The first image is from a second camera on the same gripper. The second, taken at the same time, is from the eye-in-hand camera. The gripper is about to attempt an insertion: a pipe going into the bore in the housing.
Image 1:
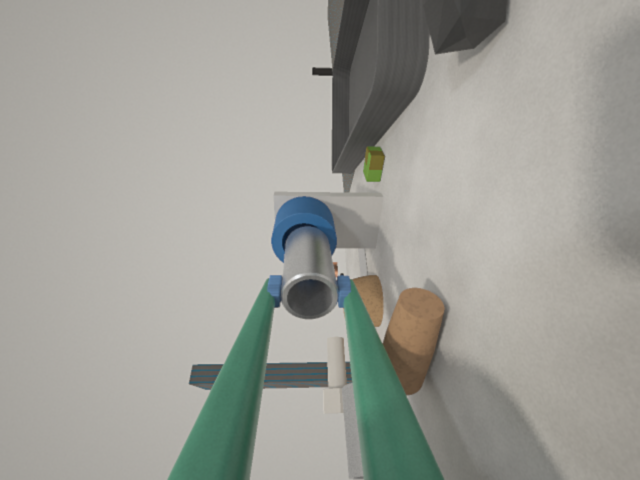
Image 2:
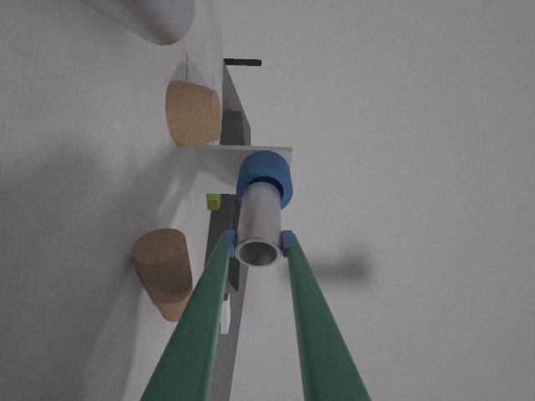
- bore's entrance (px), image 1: (304, 243)
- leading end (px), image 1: (307, 246)
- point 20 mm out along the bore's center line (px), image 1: (304, 260)
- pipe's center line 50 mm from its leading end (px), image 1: (310, 296)
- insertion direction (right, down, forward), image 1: [-0.04, -0.50, 0.86]
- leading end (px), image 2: (261, 197)
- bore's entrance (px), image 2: (264, 192)
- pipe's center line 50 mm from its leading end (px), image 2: (258, 252)
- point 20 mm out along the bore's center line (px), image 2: (264, 209)
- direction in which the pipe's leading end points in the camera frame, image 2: [0.02, -0.64, 0.77]
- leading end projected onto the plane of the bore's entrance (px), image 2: (261, 193)
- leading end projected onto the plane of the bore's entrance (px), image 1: (307, 242)
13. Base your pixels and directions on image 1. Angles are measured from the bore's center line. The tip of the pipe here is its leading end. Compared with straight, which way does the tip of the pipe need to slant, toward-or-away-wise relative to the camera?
Toward the camera
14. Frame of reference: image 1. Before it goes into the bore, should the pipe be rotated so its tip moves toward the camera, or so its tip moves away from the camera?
It should be rotated so its tip moves toward the camera.
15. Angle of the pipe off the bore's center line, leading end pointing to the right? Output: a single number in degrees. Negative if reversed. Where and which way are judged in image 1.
-1
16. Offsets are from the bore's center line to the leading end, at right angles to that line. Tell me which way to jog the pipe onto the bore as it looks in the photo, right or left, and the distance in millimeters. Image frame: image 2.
Right, 2.1 millimeters
